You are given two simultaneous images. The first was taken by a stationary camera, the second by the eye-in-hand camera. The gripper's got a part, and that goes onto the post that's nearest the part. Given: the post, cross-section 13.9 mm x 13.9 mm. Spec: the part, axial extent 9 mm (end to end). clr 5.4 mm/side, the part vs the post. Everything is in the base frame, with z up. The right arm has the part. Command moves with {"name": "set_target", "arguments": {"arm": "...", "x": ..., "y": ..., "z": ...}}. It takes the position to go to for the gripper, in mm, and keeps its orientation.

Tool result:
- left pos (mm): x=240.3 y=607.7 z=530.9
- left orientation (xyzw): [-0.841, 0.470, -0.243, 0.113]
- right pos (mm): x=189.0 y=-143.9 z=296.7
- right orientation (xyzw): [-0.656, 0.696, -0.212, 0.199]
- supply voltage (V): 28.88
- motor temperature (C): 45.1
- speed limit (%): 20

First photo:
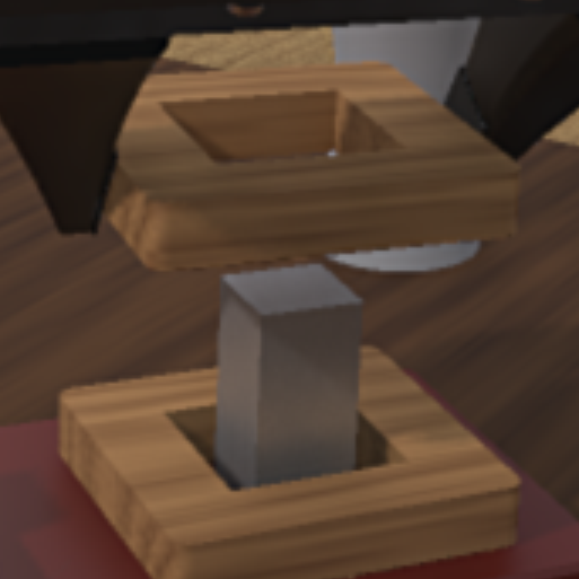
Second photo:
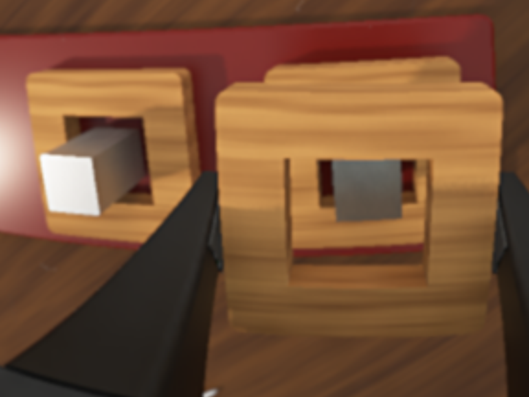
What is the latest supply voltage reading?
28.88 V

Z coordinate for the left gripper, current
530.9 mm

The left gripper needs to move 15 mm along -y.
{"name": "set_target", "arguments": {"arm": "left", "x": 240.3, "y": 592.7, "z": 530.9}}
